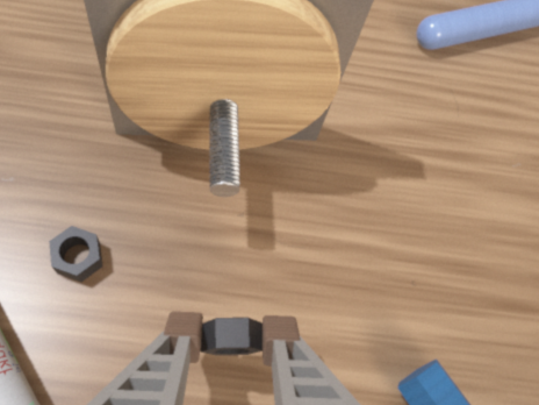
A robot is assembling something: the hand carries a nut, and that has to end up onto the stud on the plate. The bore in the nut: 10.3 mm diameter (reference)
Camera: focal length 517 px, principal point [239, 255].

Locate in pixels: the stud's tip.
[224, 190]
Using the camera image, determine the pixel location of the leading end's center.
[231, 322]
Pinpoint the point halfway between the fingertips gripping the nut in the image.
[232, 326]
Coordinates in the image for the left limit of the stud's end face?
[209, 190]
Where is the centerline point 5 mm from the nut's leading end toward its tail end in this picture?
[232, 339]
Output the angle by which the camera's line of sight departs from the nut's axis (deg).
79
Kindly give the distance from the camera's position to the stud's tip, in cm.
16.6 cm
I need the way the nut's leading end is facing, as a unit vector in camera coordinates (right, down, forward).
[-0.03, -0.95, 0.32]
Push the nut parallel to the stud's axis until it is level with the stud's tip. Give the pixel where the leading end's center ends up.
[229, 195]
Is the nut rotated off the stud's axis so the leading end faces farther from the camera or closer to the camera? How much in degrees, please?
1 degree closer
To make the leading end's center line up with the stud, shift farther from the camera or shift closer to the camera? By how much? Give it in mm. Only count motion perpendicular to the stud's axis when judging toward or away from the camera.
3 mm closer
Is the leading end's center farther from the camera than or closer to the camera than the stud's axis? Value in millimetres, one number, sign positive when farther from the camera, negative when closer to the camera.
+3
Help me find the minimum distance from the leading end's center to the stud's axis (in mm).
4
